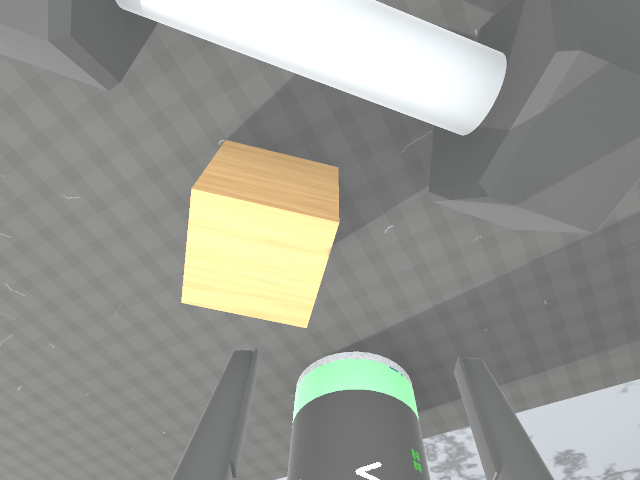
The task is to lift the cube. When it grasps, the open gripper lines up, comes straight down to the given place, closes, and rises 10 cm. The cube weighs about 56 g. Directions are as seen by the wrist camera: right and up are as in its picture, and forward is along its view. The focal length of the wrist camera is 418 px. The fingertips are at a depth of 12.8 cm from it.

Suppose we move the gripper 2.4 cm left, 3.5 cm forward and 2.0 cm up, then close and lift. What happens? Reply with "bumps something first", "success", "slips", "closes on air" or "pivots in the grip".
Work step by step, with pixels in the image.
Open fingertips: [211, 281] and [364, 286]
Their height above the table: 2.8 cm
Way in: a finger hits the cube at [197, 305].
Answer: bumps something first

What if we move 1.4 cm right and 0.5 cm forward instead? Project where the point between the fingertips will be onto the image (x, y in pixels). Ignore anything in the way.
[398, 355]

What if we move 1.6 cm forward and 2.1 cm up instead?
[352, 285]
